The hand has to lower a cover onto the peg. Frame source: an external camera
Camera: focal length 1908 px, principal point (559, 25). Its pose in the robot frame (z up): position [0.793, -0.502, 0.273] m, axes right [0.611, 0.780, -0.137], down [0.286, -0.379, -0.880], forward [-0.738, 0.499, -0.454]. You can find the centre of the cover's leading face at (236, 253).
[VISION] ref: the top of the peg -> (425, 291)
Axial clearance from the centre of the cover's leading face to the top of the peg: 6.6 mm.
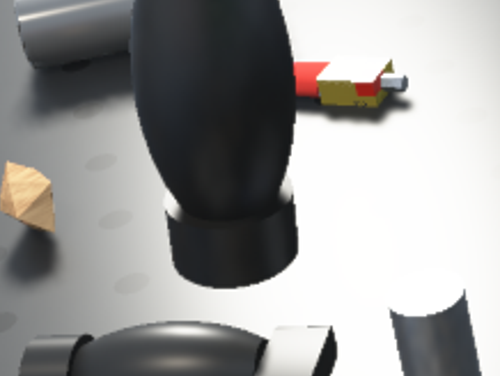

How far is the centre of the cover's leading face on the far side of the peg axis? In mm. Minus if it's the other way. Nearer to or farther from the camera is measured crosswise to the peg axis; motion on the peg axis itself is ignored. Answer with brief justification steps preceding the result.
Lower end at (236, 253), peg at (425, 291)
Gap along the axis ≈ 6.6 mm
Pushed straight on, it lands at (244, 284)
Its miss has a component of 50.5 px away from the camera
Scale that way ≈ 3.23 px/mm
Offset = 50.5 / 3.23 = 15.6 mm
Answer: +15.6
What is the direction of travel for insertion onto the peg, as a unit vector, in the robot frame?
[0.00, 0.00, -1.00]
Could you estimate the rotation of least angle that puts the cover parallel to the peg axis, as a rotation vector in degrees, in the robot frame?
[5, -4, 0]
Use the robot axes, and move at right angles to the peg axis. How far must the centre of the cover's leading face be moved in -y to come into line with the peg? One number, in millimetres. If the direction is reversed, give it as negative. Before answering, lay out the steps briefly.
Move right ≈ 29.5 mm, along [0.42, 0.91, 0.00]
Move away from the camera ≈ -15.6 mm, along [-0.91, 0.42, 0.00]
y: 29.5 × 0.91 + -15.6 × 0.42 = 20.3 mm
Answer: -20.3
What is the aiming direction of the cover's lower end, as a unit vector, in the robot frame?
[-0.07, -0.09, -0.99]
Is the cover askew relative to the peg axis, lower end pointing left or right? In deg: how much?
Left, 6 deg
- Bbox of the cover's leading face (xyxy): [173, 218, 299, 290]
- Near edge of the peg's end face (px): (431, 313)
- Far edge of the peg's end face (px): (418, 270)
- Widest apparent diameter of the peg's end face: 79 px
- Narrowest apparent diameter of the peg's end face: 44 px
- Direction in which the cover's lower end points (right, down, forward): [0.03, 0.89, 0.46]
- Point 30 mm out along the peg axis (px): (393, 140)
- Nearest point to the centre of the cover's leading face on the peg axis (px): (418, 259)
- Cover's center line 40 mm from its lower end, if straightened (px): (183, 50)
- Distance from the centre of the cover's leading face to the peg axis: 33.4 mm
